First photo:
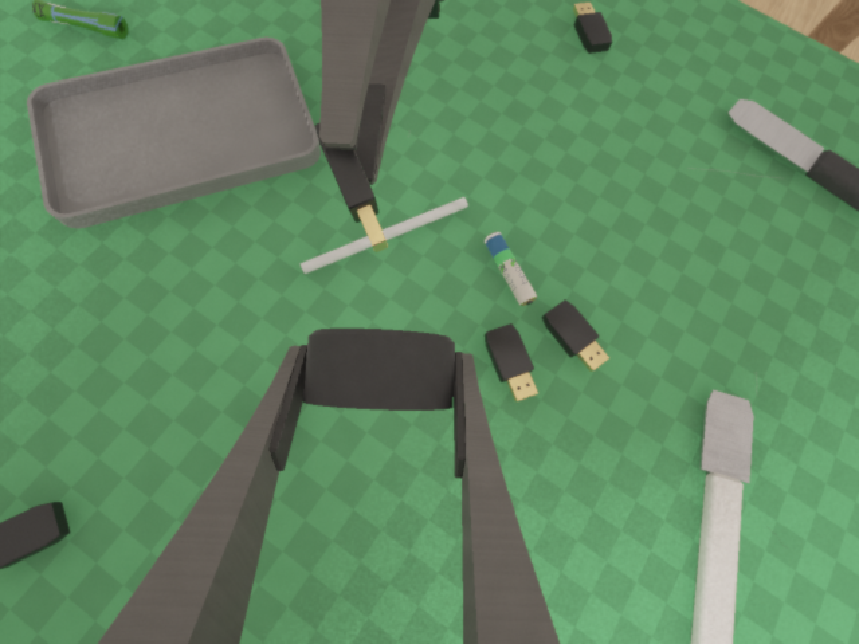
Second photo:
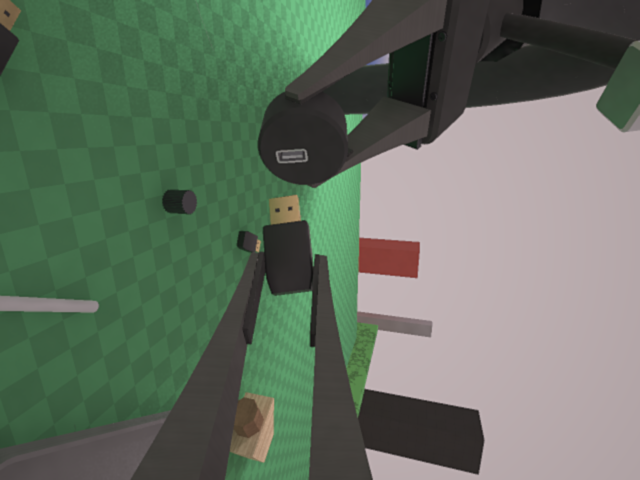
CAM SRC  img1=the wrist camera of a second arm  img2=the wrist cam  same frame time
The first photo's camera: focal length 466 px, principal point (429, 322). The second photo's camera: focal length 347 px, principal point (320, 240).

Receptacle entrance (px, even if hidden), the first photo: (378, 336)
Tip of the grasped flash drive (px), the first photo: (380, 247)
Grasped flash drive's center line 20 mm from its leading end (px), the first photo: (355, 188)
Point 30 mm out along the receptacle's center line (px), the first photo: (384, 240)
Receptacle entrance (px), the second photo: (291, 156)
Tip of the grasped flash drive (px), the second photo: (283, 198)
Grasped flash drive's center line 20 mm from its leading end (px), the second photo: (287, 244)
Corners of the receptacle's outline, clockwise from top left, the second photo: (277, 152), (304, 150), (306, 159), (279, 161)
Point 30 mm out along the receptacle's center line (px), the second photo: (286, 199)
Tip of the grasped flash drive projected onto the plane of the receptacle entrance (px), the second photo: (289, 158)
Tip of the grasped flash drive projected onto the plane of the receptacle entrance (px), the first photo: (375, 336)

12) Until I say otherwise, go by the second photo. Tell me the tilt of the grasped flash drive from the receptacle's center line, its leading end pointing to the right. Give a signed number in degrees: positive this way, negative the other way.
-12

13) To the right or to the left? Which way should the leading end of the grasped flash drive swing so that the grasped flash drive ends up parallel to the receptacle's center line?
Right

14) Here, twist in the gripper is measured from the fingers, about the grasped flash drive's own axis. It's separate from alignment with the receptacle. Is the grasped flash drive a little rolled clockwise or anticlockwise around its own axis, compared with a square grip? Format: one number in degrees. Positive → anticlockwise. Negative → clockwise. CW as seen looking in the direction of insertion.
6

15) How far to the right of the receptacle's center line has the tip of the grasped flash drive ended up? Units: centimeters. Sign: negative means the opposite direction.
-0.1

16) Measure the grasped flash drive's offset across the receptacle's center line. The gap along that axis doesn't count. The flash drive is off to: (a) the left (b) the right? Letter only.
a

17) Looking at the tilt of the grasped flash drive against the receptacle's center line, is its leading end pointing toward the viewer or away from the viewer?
Toward

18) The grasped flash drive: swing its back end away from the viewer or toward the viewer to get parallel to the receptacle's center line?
Toward
